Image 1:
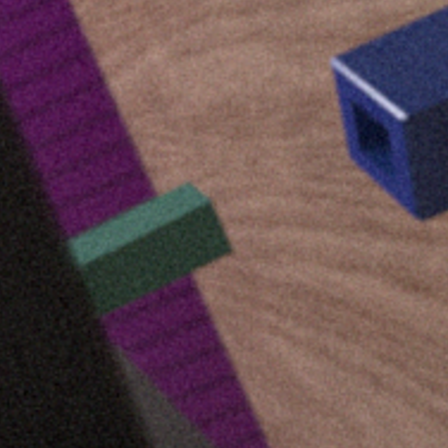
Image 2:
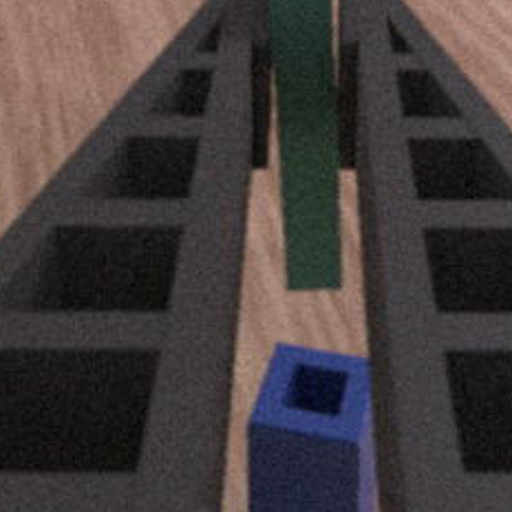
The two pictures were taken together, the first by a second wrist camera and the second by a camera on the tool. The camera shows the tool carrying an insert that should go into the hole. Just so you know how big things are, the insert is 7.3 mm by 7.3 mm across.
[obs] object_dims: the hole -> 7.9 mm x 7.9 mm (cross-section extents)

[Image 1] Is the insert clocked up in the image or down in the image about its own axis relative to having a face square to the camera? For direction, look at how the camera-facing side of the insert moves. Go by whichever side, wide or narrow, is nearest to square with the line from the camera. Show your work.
Across its tip, its midline runs from (200, 190) to (221, 240)
Square to the camera, that would run from (195, 188) to (226, 243)
So it's rolled about 28° down in the image
Final answer: Down

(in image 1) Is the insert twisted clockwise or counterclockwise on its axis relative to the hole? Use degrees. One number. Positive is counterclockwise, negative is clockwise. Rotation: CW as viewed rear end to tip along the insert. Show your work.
Across its tip, its midline runs from (200, 190) to (221, 240)
Matched to the hole, that would run from (203, 193) to (218, 237)
So it's rolled about 13° counterclockwise
Final answer: +13

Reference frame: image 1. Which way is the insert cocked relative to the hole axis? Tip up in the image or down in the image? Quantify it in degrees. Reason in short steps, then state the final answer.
Tip at (210, 215)
10 mm back along its center line: (132, 254)
If it were straight, that would be at (130, 250)
The difference has a component of 4.6 px down in the image
At about 8.42 px/mm, that's 4.6 / 8.42 = 0.5 mm
Its rear end leans asin(0.5 / 10) = 3° that way, so its tip points up in the image
Final answer: Up, 3°
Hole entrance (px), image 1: (373, 140)
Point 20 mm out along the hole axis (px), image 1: (206, 212)
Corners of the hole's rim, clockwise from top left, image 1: (350, 97), (388, 129), (396, 183), (359, 150)
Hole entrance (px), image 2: (316, 389)
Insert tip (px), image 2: (314, 271)
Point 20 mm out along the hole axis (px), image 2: (317, 267)
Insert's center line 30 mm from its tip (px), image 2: (305, 68)
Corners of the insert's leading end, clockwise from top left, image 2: (287, 253), (341, 251), (343, 289), (286, 291)
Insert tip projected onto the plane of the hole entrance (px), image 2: (313, 391)
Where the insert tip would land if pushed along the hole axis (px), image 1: (376, 144)
